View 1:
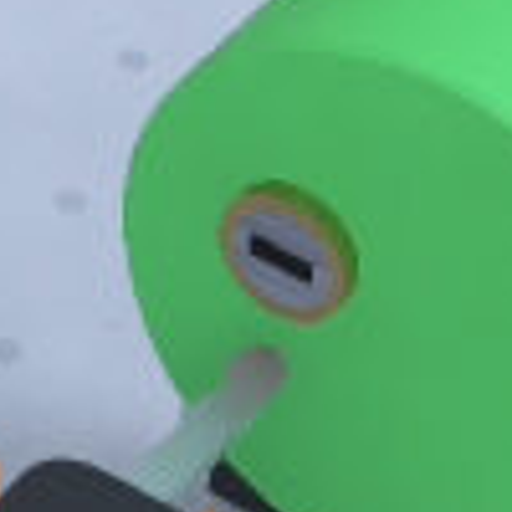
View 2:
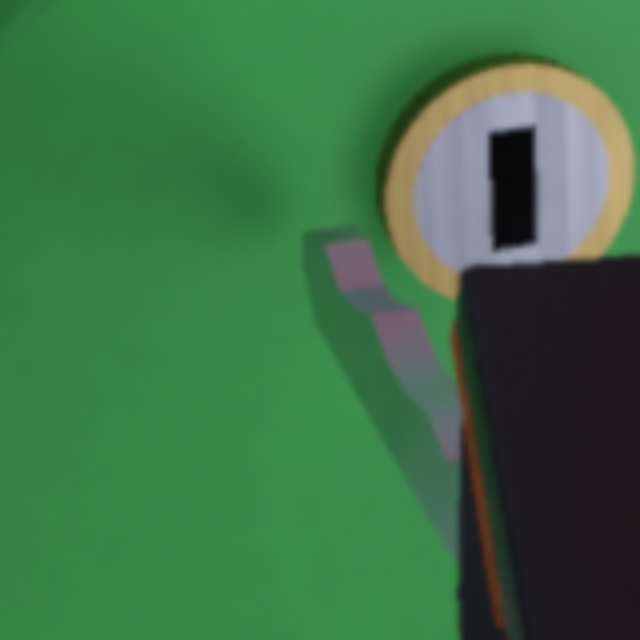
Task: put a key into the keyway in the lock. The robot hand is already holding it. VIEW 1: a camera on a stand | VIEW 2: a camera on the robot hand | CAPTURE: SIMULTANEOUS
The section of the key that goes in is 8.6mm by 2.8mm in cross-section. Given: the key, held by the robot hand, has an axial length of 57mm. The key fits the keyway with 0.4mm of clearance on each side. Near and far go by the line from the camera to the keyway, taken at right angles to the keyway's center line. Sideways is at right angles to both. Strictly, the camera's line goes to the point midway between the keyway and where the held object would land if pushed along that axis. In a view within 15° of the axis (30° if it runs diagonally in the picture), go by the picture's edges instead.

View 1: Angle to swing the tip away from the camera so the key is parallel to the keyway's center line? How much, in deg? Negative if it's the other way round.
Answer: -4

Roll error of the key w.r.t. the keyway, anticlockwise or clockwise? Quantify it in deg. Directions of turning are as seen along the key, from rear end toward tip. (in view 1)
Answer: clockwise, 2°

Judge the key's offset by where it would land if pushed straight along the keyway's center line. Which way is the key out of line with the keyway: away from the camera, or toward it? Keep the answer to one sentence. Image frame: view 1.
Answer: It is out of line away from the camera.

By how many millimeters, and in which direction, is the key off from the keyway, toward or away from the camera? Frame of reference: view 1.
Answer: 12.1 mm away from the camera
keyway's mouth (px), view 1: [280, 258]
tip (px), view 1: [269, 355]
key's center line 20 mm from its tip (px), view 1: [187, 439]
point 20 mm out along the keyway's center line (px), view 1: [190, 346]
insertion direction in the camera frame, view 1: [0.61, -0.57, 0.54]
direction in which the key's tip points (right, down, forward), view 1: [0.58, -0.55, 0.60]
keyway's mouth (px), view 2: [513, 188]
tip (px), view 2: [322, 246]
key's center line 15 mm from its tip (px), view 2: [386, 346]
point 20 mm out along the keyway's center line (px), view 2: [618, 298]
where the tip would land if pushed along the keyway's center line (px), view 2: [316, 236]
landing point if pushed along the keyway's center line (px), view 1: [278, 347]
